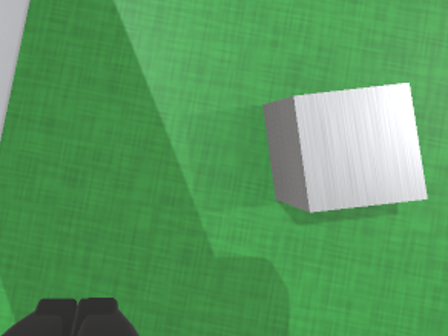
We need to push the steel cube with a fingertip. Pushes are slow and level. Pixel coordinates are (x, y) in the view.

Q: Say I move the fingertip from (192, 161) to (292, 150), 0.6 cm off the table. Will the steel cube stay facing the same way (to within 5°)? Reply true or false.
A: true
